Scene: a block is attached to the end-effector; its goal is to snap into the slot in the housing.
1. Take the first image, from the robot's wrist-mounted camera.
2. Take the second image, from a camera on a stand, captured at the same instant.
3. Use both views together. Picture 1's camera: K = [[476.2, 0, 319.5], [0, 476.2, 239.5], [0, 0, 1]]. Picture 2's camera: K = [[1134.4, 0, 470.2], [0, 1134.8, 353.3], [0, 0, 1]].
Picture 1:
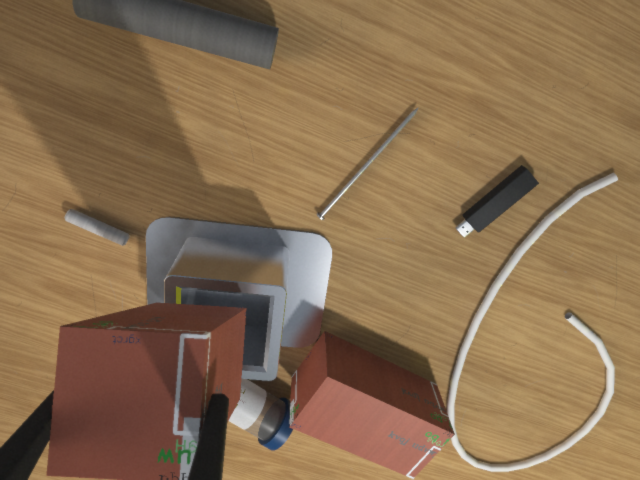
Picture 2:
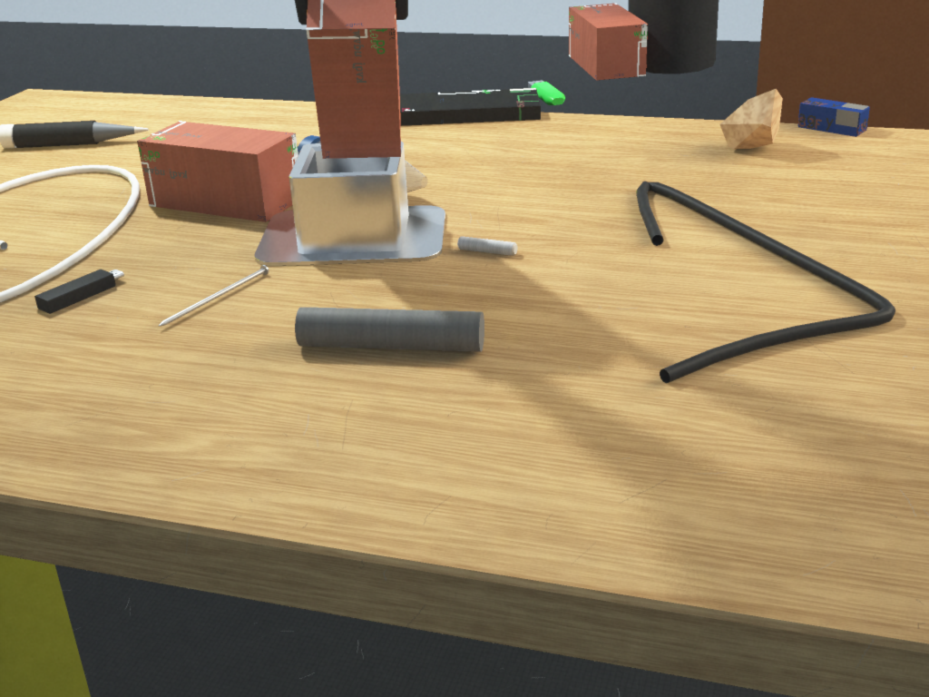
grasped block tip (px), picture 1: (198, 350)
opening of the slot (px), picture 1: (223, 331)
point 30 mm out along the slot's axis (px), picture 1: (212, 373)
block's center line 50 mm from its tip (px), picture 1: (164, 375)
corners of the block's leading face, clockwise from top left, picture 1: (156, 302), (246, 307), (240, 398), (149, 393)
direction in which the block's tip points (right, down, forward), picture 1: [-0.02, 0.05, 1.00]
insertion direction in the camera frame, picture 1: [-0.03, -0.42, 0.91]
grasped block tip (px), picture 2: (362, 129)
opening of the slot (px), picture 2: (348, 158)
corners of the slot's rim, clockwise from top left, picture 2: (314, 147), (389, 144), (383, 169), (304, 172)
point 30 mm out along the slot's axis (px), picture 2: (342, 103)
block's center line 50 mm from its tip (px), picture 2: (356, 56)
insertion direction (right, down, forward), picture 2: [0.04, 0.88, 0.47]
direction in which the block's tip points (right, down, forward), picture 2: [-0.02, 0.56, 0.83]
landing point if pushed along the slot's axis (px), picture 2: (364, 157)
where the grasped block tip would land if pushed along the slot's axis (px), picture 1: (204, 330)
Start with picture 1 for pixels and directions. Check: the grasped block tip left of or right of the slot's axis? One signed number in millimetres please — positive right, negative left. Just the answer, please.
-8.6
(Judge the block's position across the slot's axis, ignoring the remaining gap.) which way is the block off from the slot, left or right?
left
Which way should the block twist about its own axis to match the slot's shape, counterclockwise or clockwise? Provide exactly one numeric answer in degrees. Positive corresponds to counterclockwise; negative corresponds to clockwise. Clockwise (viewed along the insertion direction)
-3
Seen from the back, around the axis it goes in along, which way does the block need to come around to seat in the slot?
Clockwise
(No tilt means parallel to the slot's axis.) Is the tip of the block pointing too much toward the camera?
No
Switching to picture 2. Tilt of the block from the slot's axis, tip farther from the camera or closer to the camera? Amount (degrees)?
farther, 28°
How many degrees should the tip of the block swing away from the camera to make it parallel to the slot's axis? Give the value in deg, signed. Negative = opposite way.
-28
